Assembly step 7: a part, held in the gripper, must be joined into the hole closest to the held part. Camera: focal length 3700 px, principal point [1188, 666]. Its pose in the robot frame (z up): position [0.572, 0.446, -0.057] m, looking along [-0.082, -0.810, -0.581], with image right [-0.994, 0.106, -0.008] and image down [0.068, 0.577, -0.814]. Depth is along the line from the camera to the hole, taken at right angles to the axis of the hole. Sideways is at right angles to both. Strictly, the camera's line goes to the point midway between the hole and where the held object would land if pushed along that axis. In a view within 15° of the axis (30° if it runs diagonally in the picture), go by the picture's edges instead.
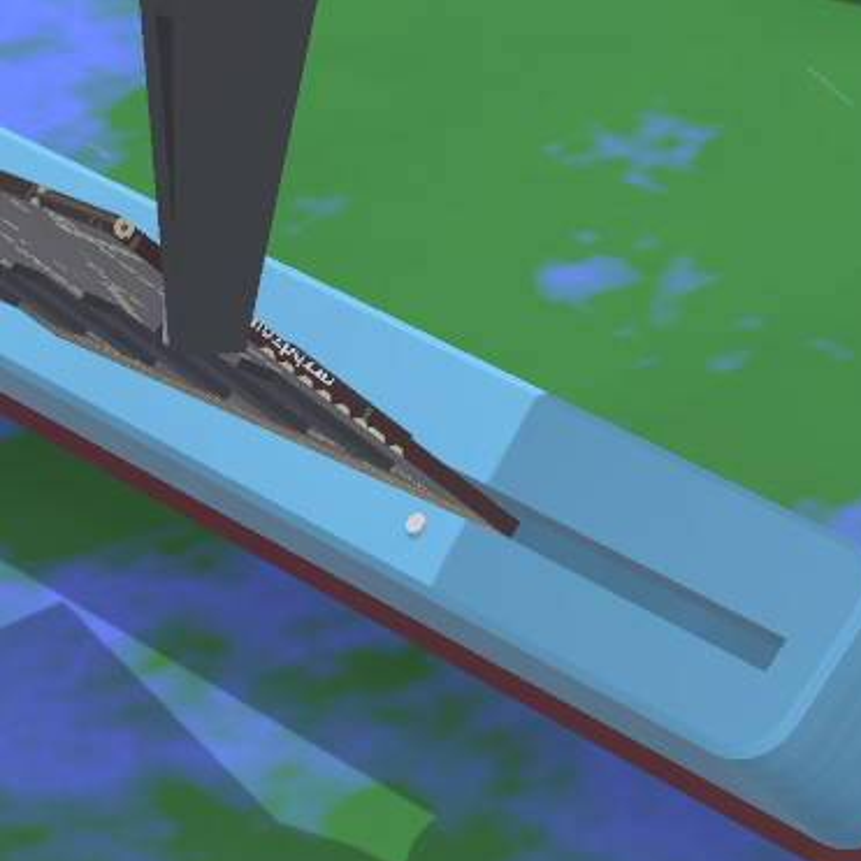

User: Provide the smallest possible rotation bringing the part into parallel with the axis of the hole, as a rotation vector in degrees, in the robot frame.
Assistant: [-8, -8, 8]

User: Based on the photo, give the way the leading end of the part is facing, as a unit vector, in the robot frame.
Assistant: [-0.56, -0.21, -0.80]

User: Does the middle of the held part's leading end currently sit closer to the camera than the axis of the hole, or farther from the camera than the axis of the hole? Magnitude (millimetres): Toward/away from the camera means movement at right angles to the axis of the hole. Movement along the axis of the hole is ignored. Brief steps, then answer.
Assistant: Leading end at [269, 422], hole at [445, 484]
Gap along the axis ≈ 14.1 mm
Pushed straight in, it lands at [356, 492]
Its miss has a component of 61.6 px farther from the camera
Scale that way ≈ 7.84 px/mm
Offset = 61.6 / 7.84 = 7.9 mm
Final answer: farther, 7.9 mm

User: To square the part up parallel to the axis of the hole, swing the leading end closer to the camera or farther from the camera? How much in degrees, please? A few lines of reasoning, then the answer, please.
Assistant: If it were straight, the part would be seen about 46° from end-on
It's seen about 60° from end-on
Its tail end leans 60 - 46 = 14° farther from the camera, so its leading end points closer to the camera
Final answer: farther, 14°

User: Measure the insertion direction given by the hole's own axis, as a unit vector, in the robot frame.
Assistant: [-0.41, -0.39, -0.82]

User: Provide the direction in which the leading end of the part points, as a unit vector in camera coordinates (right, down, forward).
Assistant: [0.54, 0.49, 0.68]

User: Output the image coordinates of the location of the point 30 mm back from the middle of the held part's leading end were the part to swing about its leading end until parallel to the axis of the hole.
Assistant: [62, 253]
